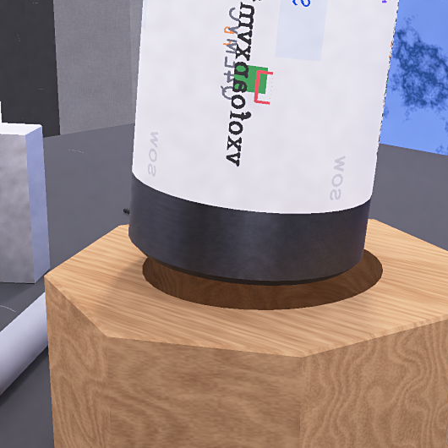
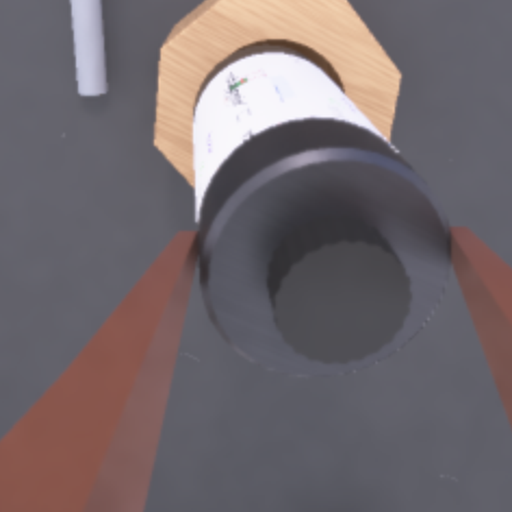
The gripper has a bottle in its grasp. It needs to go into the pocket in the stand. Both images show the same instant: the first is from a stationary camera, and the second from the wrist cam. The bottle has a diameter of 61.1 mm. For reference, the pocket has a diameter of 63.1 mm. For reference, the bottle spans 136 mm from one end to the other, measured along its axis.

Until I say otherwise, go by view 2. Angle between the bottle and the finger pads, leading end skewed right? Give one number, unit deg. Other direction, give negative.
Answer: -10
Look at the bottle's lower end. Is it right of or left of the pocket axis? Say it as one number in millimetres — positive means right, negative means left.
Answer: -5
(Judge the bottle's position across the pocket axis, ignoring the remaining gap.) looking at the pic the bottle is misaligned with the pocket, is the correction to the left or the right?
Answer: to the right
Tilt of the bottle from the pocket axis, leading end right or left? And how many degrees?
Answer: 5 degrees left
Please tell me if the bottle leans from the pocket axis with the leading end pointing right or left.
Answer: Left
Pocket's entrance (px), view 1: (265, 264)
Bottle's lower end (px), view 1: (247, 245)
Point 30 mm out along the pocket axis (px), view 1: (266, 155)
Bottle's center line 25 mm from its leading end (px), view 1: (257, 154)
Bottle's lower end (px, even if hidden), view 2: (264, 115)
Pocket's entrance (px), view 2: (274, 111)
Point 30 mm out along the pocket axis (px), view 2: (278, 134)
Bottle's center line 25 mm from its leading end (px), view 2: (272, 134)
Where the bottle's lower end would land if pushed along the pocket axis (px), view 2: (264, 111)
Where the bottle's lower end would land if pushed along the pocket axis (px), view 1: (247, 264)
